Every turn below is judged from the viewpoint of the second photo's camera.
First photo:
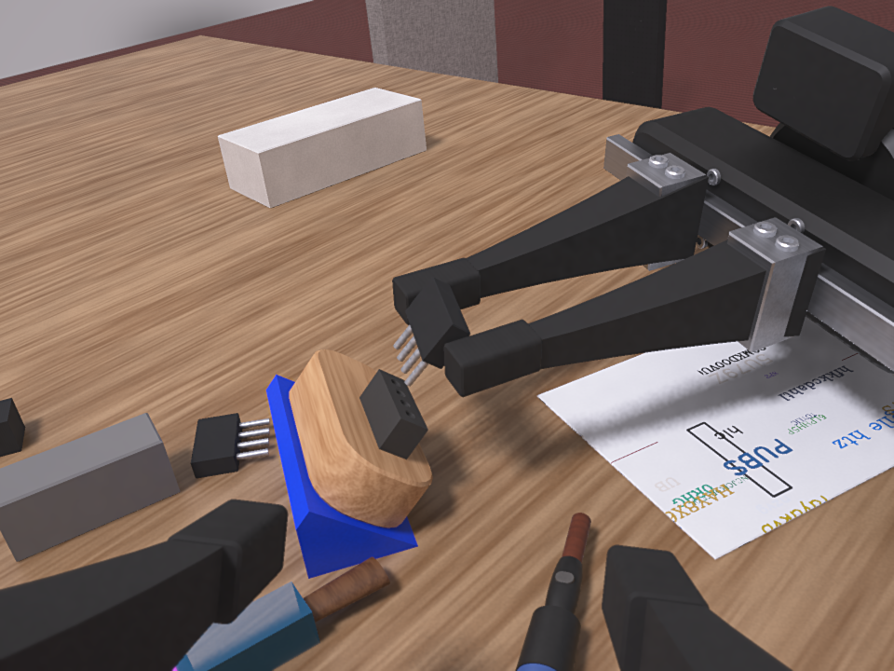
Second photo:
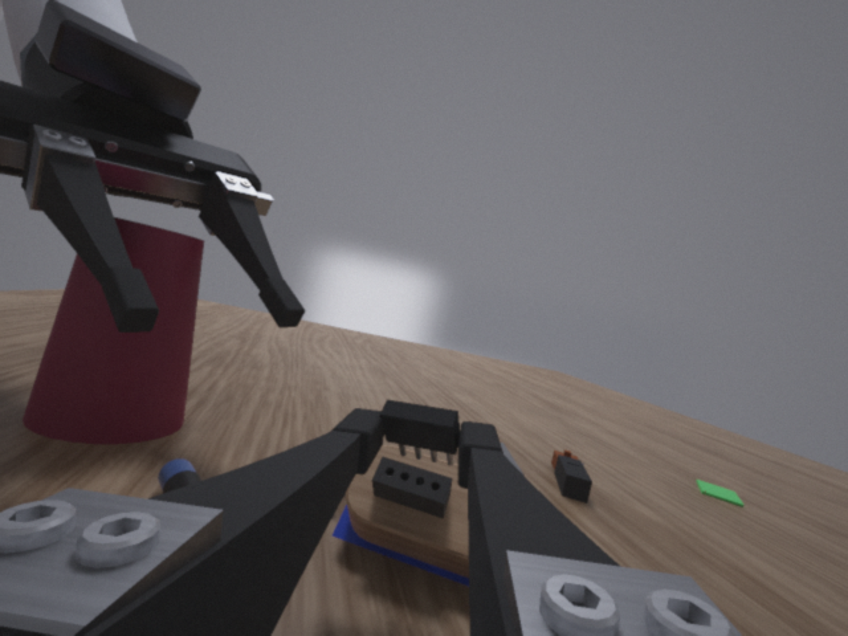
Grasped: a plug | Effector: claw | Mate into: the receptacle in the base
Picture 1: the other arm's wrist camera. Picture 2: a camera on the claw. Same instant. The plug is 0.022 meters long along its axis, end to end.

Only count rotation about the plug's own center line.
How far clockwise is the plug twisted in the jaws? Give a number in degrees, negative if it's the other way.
9
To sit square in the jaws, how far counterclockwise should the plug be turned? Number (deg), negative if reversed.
9
